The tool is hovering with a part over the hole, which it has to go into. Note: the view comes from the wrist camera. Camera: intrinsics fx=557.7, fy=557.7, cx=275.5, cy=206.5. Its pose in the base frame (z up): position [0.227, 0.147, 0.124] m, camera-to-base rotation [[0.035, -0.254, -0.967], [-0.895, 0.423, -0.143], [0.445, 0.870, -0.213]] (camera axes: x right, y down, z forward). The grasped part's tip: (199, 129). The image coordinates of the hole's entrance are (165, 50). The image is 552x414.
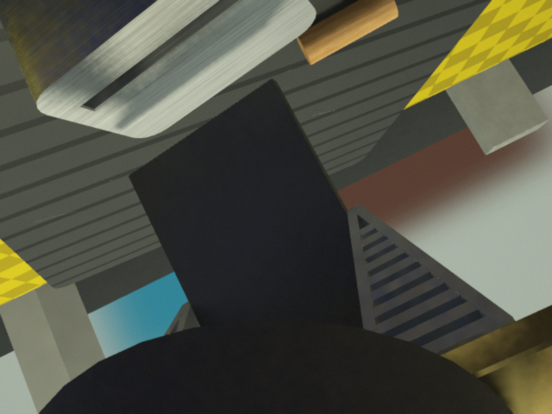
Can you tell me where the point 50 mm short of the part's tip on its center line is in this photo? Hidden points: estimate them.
(290, 307)

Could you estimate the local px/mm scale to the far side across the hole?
2.4

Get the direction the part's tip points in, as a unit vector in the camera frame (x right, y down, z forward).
[-0.46, -0.87, 0.17]

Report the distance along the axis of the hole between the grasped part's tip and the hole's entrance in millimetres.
12.2 mm

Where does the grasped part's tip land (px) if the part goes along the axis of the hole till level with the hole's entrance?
(179, 90)

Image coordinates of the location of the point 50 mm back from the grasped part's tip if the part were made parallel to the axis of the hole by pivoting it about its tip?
(287, 308)

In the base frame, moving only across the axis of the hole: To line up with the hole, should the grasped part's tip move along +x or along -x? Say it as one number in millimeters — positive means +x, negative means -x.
20.2

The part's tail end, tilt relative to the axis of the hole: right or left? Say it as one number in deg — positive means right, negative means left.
1

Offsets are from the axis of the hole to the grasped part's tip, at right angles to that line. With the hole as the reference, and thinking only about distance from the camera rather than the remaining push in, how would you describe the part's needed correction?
Closer to the camera

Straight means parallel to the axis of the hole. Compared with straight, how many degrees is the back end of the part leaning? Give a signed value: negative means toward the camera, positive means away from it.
+3°

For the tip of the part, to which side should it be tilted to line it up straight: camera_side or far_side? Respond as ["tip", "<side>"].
["tip", "far_side"]

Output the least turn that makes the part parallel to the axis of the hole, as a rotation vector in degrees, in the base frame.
[-1, 3, 0]

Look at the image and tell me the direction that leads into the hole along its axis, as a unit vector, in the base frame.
[0.00, 0.00, -1.00]

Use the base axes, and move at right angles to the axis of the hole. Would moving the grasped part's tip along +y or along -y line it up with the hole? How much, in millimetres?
+y, 0.6 mm

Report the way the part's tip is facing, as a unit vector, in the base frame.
[0.04, 0.02, -1.00]
